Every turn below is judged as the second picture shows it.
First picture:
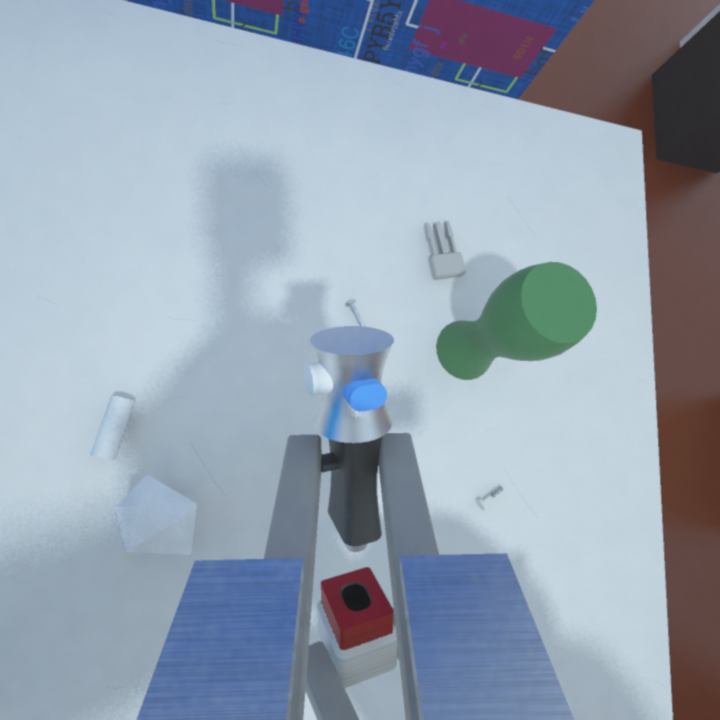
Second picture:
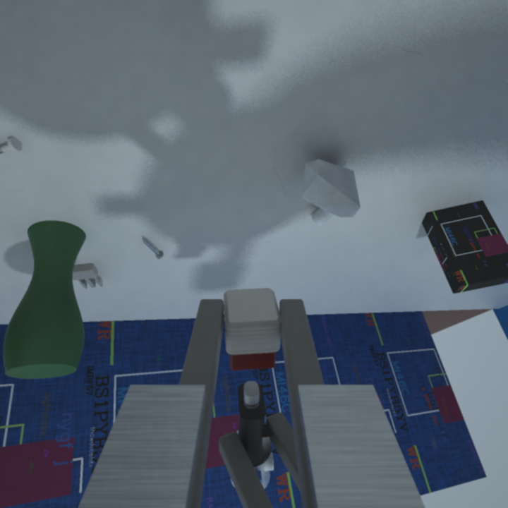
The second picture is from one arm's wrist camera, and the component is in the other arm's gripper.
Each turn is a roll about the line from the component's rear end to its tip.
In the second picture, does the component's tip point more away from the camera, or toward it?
Toward
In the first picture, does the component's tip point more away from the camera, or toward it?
Away
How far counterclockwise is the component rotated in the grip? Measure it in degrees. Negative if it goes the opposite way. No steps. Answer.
-20
